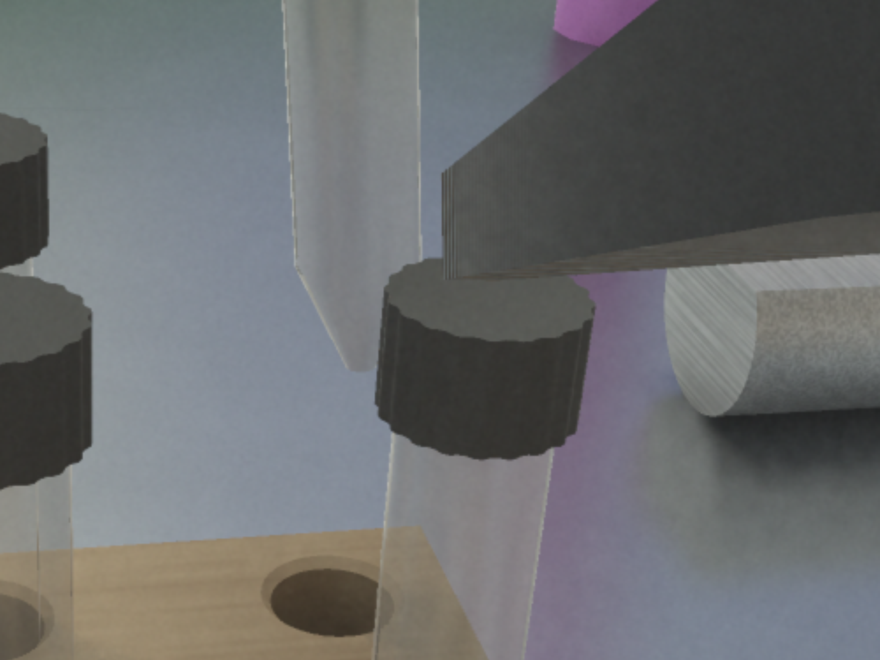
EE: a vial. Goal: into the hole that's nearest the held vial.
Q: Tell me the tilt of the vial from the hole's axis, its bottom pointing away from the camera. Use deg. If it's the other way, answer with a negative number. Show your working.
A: If it were straight, the vial would be seen about 64° from end-on
It's seen about 65° from end-on
Its upper end leans 65 - 64 = 1° further from the camera, so its bottom points nearer to the camera
So: -1
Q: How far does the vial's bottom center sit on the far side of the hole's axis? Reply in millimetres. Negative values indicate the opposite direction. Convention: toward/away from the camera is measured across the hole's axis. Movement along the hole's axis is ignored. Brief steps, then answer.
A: Bottom at [361, 365], hole at [332, 594]
Gap along the axis ≈ 26.6 mm
Pushed straight in, it lands at [344, 572]
Its miss has a component of 23.0 px further from the camera
Scale that way ≈ 4.86 px/mm
Offset = 23.0 / 4.86 = 4.7 mm
So: +4.7
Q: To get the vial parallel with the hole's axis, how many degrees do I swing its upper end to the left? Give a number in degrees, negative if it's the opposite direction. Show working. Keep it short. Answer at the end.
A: Bottom at [361, 365]
30 mm back along its center line: [353, 91]
If it were straight, that would be at [382, 95]
The difference has a component of 29.7 px to the left
At about 10.06 px/mm, that's 29.7 / 10.06 = 3.0 mm
Its upper end leans asin(3.0 / 30) = 6° that way, so its bottom points to the right
So: -6
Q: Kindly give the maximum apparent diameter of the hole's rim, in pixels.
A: 124 px
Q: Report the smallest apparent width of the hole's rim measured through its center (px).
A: 69 px
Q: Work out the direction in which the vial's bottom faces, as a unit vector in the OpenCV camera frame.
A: [0.05, 0.89, 0.45]
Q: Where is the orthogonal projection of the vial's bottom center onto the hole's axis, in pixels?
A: [348, 384]
